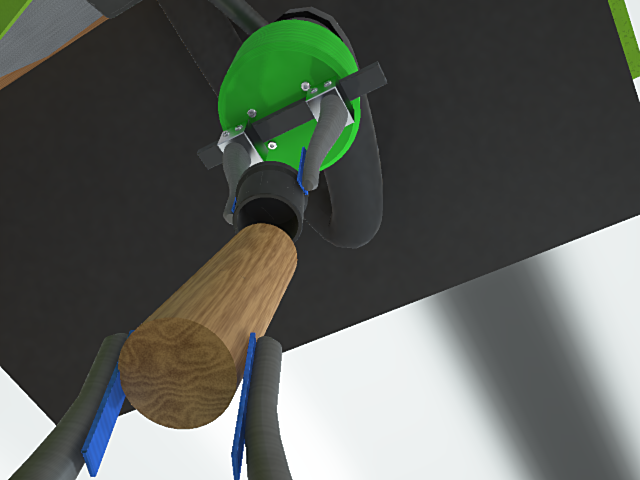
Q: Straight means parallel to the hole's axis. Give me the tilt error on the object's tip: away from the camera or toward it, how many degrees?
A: Away from the camera, 20°

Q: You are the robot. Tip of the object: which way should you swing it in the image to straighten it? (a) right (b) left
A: b

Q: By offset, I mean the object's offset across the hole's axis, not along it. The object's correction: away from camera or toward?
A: Away from the camera.

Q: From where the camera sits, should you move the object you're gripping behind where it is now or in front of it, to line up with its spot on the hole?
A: Behind
